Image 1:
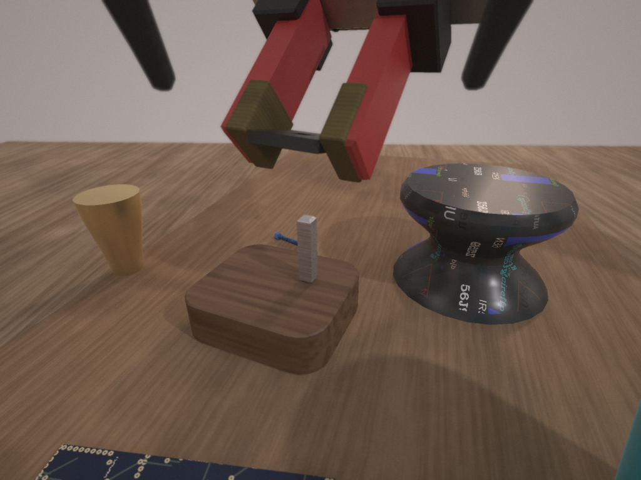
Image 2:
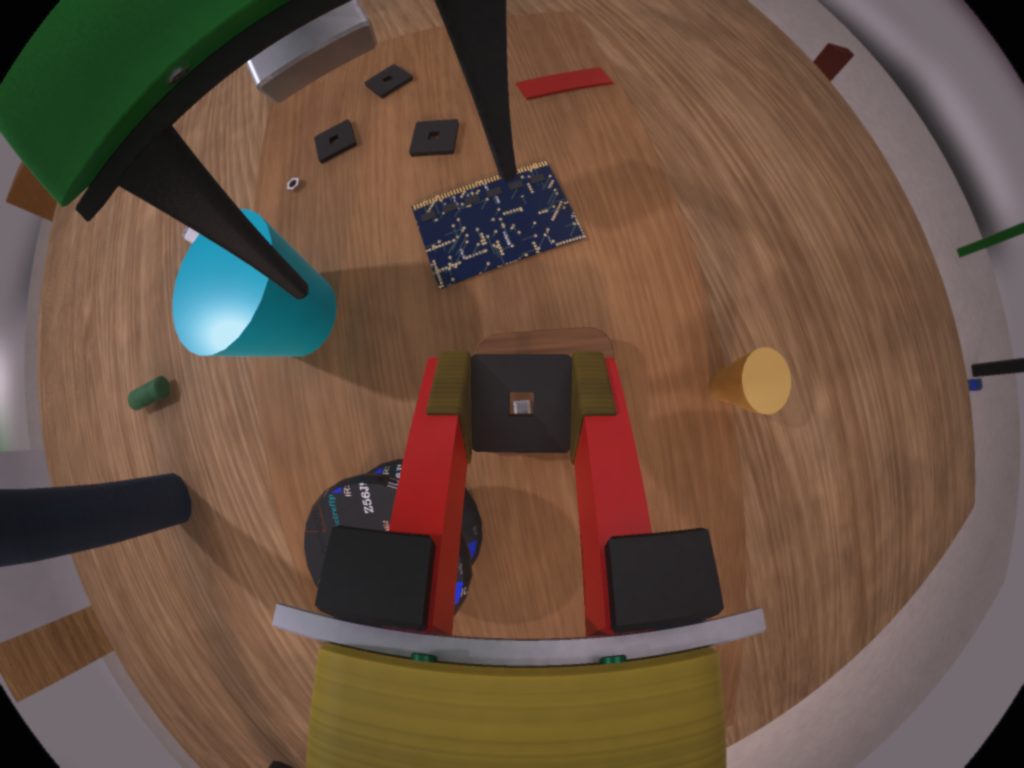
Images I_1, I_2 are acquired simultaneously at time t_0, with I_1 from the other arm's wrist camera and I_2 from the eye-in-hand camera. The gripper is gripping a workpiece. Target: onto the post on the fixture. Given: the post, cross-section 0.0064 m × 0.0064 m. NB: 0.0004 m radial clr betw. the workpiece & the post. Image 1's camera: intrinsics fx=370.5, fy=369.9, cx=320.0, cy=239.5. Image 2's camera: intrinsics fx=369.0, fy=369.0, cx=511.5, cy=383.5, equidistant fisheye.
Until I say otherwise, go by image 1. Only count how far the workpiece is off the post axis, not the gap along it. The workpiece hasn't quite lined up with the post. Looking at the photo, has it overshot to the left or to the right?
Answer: It has overshot to the left.
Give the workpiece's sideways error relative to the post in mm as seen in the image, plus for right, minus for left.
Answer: -1.1 mm
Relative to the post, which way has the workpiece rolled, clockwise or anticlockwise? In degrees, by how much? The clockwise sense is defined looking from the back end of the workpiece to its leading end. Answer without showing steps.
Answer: Clockwise, 5°
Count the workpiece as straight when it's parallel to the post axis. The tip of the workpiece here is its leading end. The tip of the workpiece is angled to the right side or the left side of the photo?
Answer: It is angled to the left side.
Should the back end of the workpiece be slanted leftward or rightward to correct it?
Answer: It should be slanted leftward.
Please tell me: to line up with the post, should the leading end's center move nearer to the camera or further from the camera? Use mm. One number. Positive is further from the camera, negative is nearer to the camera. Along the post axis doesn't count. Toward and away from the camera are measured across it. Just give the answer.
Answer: +2.3
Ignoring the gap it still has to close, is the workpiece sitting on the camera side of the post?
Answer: Yes
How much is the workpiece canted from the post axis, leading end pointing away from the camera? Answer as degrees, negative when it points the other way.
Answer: -8
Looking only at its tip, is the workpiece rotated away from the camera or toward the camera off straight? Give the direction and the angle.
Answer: Toward the camera, 8°
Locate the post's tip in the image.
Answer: [306, 217]
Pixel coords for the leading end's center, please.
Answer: [301, 146]
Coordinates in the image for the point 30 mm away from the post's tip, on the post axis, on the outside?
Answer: [304, 146]
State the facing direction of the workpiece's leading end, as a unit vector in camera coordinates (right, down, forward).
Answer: [-0.10, 0.94, 0.33]
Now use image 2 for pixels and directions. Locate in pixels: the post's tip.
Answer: [522, 408]
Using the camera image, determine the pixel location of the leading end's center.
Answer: [521, 402]
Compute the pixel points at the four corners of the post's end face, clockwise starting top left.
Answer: [516, 403], [527, 403], [527, 413], [517, 414]
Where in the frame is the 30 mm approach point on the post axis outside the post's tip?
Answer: [522, 410]
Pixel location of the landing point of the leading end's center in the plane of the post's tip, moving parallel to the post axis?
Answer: [521, 402]
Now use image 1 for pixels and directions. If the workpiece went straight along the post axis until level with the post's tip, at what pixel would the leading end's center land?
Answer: [304, 219]
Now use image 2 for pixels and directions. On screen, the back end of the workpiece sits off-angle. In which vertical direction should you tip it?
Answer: Up
